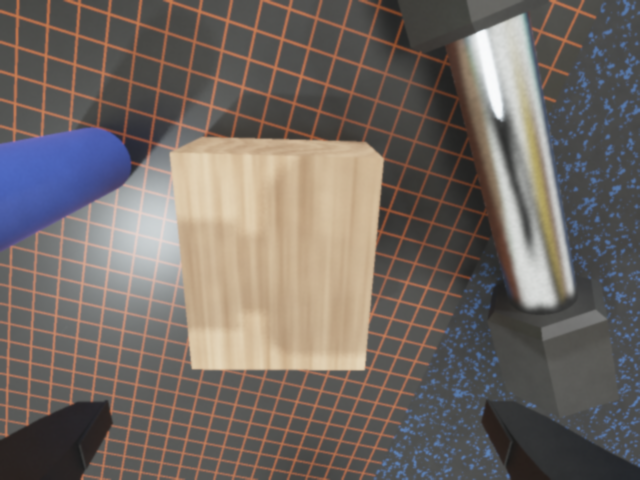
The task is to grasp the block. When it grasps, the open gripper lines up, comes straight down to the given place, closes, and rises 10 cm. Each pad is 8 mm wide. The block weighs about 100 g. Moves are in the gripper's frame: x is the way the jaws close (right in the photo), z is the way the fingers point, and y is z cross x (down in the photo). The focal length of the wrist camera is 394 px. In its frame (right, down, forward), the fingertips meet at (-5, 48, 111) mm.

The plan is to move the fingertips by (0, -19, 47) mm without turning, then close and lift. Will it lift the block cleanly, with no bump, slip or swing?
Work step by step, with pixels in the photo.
Open fingertips: (162, 274) and (441, 277)
Their height above the table: 19 mm
Way in: clear.
The fingers overlap it by 18 mm from their tips.
Width at the pads: 61 mm
Once gripped, the pads press on it head-on.
Weight: about 100 g
Center of mass: (281, 251), 10 mm horizontally from the middle of where it's gripped
The pads can hold that.
Answer: Yes.

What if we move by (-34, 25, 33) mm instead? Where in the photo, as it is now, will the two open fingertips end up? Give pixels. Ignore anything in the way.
(69, 394) and (348, 394)

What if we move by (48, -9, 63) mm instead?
(291, 279) and (533, 282)

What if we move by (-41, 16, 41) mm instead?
(57, 362) and (329, 363)

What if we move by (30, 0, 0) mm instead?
(220, 411) and (585, 410)
